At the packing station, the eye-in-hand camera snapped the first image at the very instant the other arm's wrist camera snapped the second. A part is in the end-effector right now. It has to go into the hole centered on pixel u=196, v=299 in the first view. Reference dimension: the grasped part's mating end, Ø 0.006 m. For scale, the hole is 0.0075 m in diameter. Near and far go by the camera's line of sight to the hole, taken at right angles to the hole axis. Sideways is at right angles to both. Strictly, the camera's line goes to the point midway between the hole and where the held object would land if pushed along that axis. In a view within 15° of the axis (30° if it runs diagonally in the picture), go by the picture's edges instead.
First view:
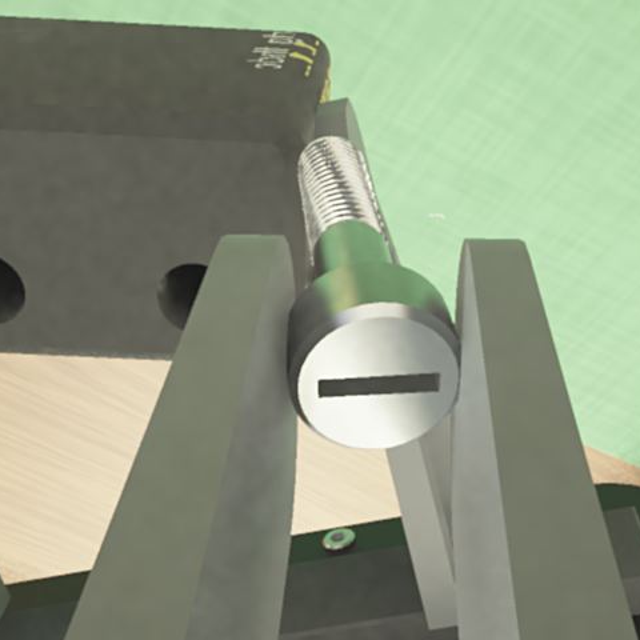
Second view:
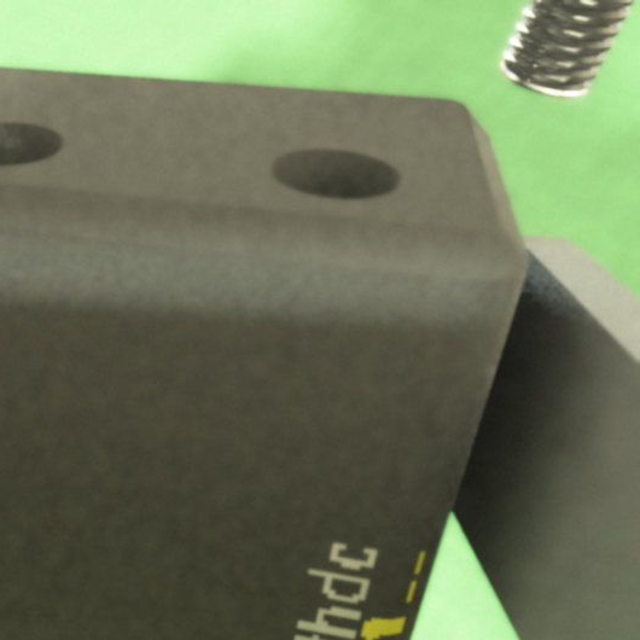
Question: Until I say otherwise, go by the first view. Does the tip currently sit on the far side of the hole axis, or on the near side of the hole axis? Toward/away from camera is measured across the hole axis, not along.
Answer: near side
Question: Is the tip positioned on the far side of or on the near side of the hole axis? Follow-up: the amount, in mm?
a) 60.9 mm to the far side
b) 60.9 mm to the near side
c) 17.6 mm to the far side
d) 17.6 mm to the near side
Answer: d
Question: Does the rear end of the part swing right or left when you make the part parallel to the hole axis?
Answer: left
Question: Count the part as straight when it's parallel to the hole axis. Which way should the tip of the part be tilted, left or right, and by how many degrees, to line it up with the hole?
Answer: Right, 10.1 degrees
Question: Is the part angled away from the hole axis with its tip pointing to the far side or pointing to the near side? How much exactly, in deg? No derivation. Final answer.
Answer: 3.8° to the near side
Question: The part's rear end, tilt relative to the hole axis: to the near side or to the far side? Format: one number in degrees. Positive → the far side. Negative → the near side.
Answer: 3.8
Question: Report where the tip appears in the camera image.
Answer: (330, 166)
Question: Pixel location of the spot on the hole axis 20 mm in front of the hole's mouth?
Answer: (154, 401)
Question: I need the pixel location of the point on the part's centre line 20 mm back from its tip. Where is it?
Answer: (355, 279)
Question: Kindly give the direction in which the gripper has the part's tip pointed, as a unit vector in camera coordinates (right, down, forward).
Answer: [-0.14, -0.60, 0.79]
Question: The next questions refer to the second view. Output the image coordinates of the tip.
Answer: (542, 79)
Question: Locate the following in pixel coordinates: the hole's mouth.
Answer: (334, 172)
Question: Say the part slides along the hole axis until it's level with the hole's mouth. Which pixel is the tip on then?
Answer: (533, 110)
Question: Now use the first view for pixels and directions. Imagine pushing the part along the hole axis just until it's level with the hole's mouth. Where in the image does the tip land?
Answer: (331, 159)
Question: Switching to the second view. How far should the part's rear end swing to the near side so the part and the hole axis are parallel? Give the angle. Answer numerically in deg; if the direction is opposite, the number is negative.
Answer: -5.3
